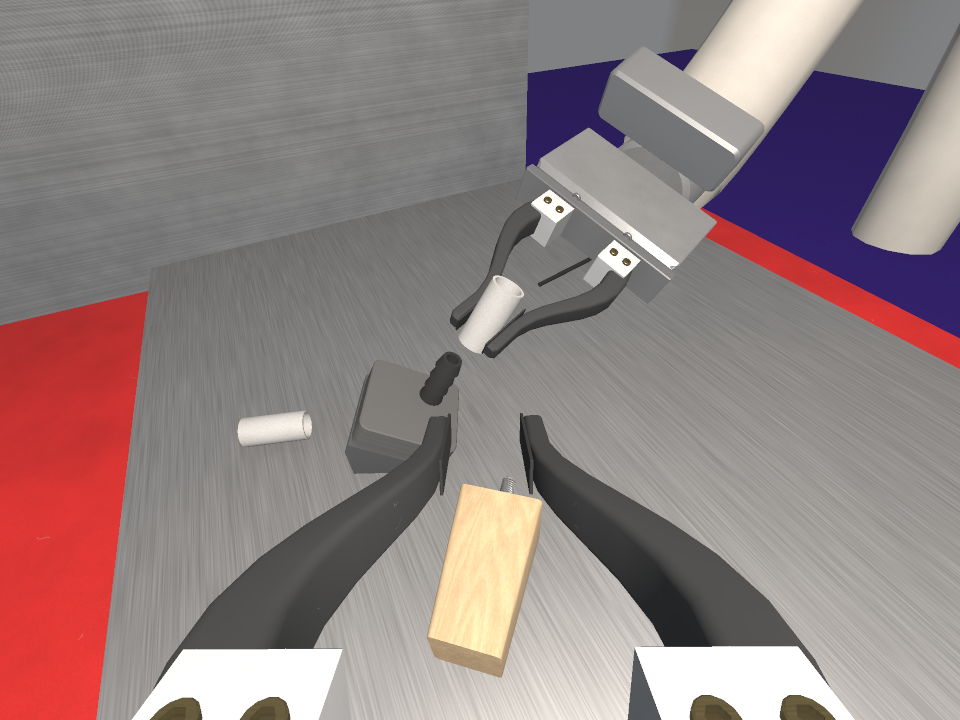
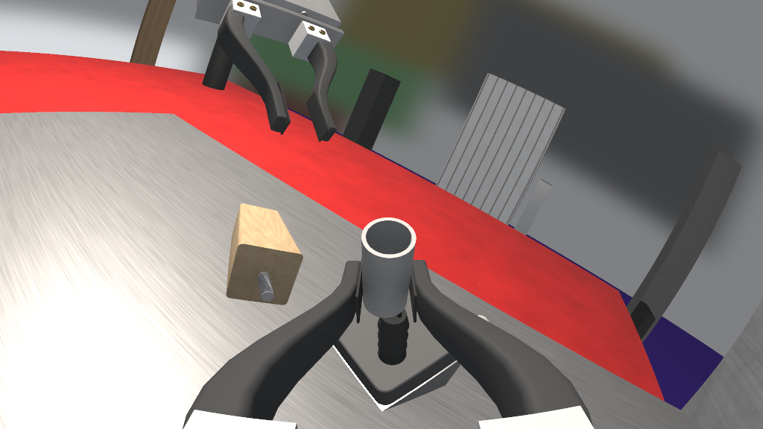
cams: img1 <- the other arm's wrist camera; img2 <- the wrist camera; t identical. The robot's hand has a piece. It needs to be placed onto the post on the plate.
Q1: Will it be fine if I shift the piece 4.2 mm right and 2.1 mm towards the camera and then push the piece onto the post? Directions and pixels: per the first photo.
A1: No. That move goes the wrong way. Swing the piece's tail end 7° towards the camera, pivoting on its leading end. Move the piece 4.2 mm left and 2.1 mm towards the camera. Then push it straight on.
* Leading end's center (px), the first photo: (473, 343)
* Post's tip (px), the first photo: (452, 359)
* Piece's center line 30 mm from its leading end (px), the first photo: (506, 289)
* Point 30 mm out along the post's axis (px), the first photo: (480, 312)
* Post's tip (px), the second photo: (393, 314)
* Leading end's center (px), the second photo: (384, 299)
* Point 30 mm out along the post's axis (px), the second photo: (396, 255)
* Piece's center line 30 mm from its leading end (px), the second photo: (388, 241)
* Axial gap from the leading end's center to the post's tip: 12.5 mm
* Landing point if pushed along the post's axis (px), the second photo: (384, 320)
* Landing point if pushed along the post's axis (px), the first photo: (461, 361)
